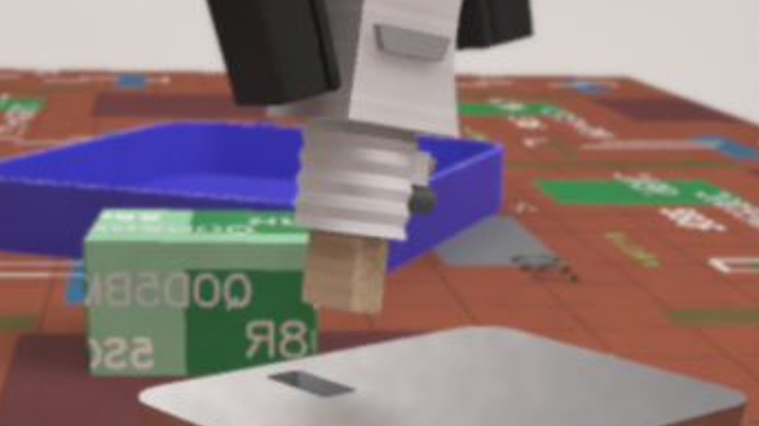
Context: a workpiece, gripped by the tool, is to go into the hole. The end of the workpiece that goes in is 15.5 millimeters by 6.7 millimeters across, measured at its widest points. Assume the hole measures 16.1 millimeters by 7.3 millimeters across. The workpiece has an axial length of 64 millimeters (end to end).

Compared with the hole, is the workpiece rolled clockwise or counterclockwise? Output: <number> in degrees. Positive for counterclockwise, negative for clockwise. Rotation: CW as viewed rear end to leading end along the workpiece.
-7
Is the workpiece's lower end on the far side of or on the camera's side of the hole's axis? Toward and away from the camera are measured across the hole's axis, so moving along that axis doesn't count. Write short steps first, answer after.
Leading end at (340, 307), hole at (310, 383)
Gap along the axis ≈ 10.3 mm
Pushed straight in, it lands at (339, 367)
Its miss has a component of 16.7 px away from the camera
Scale that way ≈ 1.59 px/mm
Offset = 16.7 / 1.59 = 10.5 mm
So: Far side
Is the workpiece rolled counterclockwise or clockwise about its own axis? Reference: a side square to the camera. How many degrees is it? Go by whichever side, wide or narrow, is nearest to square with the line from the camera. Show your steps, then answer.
Across its leading end, its midline runs from (324, 306) to (355, 309)
Square to the camera, that would run from (321, 305) to (358, 310)
So it's rolled about 34° counterclockwise
So: 34° counterclockwise
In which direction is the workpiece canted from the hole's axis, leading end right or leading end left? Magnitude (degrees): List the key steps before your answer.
Leading end at (340, 307)
30 mm back along its center line: (361, 125)
If it were straight, that would be at (342, 125)
The difference has a component of 19.5 px right
At about 6.13 px/mm, that's 19.5 / 6.13 = 3.2 mm
Its rear end leans asin(3.2 / 30) = 6° that way, so its leading end points left
So: 6° left
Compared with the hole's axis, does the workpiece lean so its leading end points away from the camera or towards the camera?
Towards
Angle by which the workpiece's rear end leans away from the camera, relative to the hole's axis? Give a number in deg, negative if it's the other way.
10
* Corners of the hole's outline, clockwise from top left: (263, 376), (297, 369), (359, 390), (324, 398)
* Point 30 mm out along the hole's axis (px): (311, 199)
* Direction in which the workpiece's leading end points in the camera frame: [-0.12, 0.98, 0.17]
